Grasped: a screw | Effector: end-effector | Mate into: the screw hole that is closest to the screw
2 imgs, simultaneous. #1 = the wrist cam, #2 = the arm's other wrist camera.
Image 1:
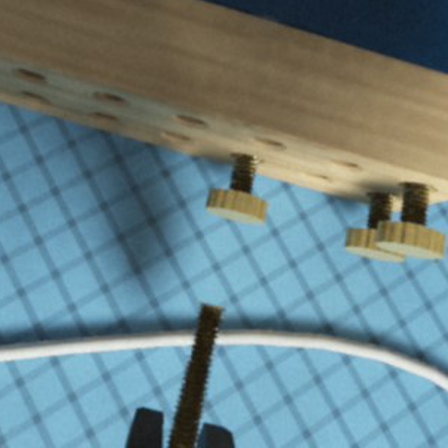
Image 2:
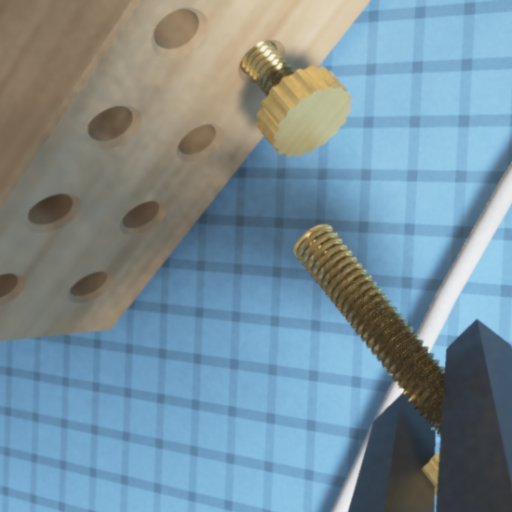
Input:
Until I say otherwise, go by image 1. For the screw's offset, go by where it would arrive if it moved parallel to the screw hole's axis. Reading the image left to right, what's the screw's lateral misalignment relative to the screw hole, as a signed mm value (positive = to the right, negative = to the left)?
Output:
-4.0 mm
